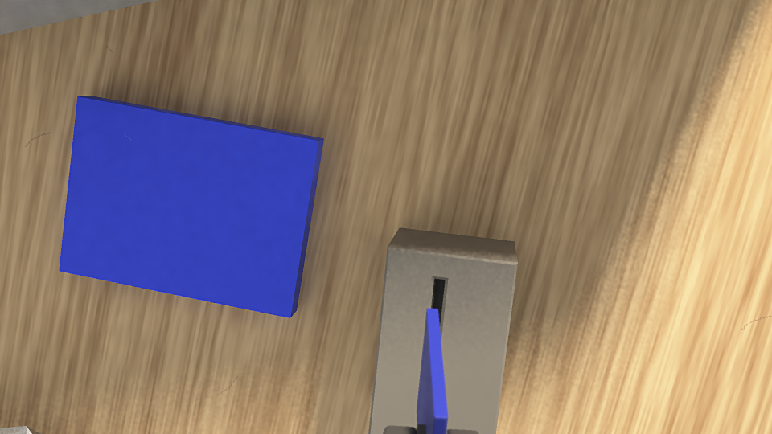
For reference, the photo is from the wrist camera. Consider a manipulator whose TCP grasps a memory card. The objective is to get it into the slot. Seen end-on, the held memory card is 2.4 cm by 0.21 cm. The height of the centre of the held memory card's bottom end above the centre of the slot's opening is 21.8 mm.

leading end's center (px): (426,361)
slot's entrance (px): (433,333)
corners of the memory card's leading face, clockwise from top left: (426,307), (437,308), (426,411), (416,410)
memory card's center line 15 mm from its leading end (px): (429,410)
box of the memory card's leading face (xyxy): [416, 307, 437, 411]
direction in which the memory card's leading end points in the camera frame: [0.01, -0.42, 0.91]
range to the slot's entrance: 18.7 cm
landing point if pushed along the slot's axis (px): (434,329)

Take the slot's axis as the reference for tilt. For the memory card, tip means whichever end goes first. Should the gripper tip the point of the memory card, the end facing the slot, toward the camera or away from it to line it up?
Away from it

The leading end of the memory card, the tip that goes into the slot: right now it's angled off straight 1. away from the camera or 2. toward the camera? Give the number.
2

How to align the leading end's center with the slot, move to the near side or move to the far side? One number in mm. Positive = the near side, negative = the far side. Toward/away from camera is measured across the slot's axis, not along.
-1.0

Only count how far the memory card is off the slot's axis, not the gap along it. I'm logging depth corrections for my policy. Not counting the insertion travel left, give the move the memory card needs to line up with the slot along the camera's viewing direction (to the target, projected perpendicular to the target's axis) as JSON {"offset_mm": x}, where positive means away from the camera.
{"offset_mm": 1.0}

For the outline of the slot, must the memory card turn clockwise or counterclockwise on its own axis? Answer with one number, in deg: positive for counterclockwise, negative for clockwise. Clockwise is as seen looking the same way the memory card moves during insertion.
-1

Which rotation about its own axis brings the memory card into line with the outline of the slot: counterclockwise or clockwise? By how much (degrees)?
1° clockwise
